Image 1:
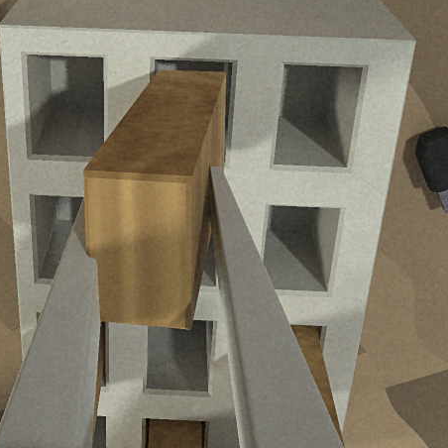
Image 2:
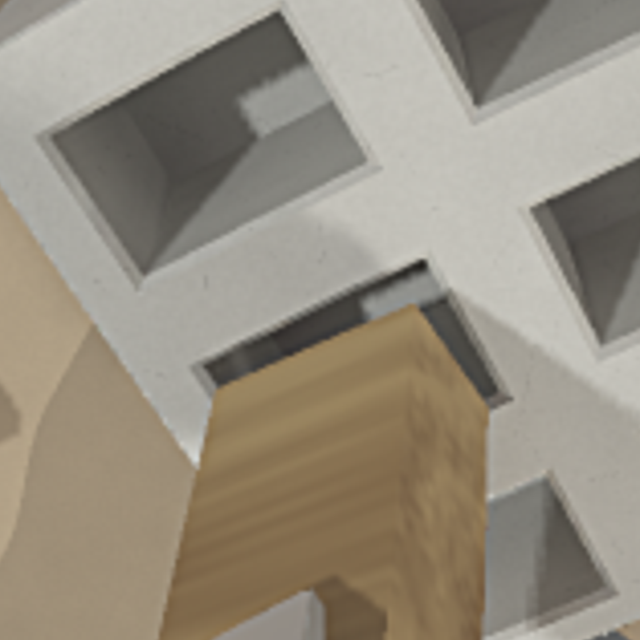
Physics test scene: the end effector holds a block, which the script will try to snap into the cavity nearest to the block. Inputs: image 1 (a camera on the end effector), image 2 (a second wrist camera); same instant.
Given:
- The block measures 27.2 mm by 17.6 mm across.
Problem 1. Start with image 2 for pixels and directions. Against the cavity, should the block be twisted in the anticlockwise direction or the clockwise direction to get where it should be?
clockwise
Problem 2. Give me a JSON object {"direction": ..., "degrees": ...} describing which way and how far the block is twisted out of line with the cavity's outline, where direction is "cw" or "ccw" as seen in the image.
{"direction": "ccw", "degrees": 3}
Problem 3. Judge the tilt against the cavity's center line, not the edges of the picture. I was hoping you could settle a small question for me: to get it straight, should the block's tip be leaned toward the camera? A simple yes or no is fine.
No
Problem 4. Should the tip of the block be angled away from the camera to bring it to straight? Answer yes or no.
yes
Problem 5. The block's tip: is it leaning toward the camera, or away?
toward
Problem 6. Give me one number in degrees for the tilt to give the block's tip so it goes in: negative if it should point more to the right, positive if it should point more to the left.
+4°
